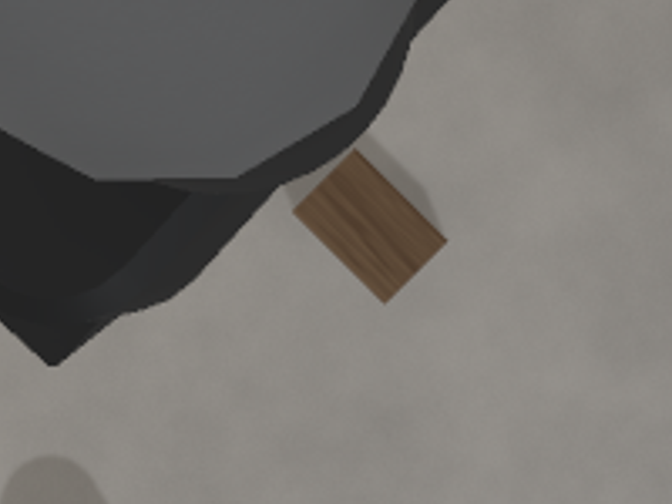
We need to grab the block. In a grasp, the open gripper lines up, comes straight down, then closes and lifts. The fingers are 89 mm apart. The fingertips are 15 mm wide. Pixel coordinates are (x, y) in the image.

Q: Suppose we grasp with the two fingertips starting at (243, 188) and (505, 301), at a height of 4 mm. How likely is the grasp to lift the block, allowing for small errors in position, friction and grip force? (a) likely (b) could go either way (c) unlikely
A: a
